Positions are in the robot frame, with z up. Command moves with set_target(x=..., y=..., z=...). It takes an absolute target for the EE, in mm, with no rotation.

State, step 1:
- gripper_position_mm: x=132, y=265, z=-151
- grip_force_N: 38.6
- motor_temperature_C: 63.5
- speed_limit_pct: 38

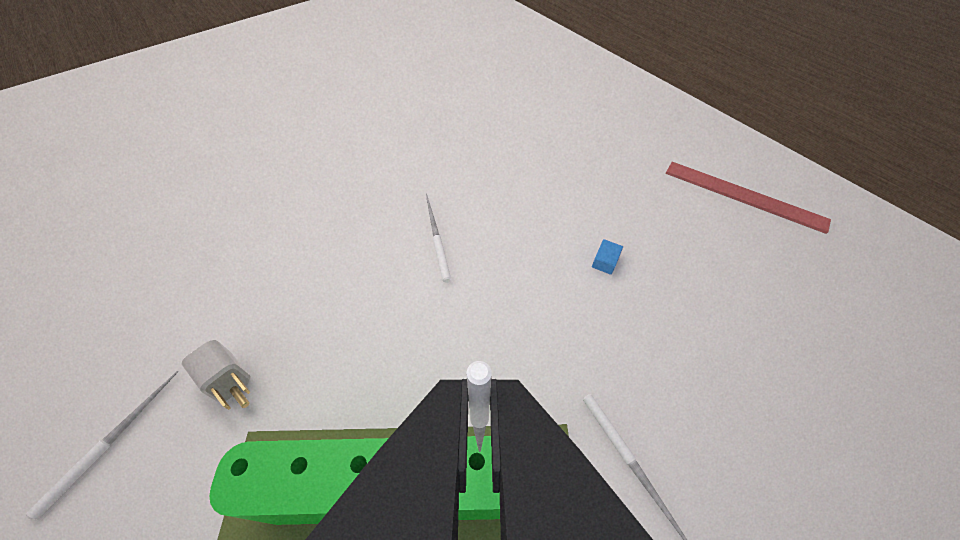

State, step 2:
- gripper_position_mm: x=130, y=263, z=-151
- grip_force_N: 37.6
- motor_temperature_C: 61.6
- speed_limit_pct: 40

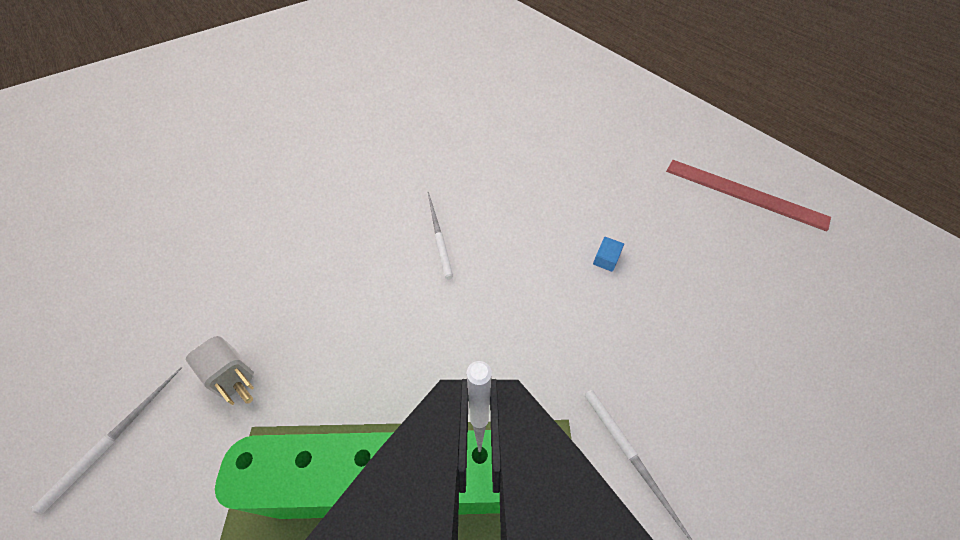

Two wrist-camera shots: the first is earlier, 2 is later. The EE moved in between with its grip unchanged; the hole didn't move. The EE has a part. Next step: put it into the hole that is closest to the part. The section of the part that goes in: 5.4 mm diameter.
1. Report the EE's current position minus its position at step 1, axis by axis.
x=-2, y=-2, z=0

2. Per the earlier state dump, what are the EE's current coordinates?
x=130, y=263, z=-151

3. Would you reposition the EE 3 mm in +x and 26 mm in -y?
set_target(x=133, y=237, z=-151)
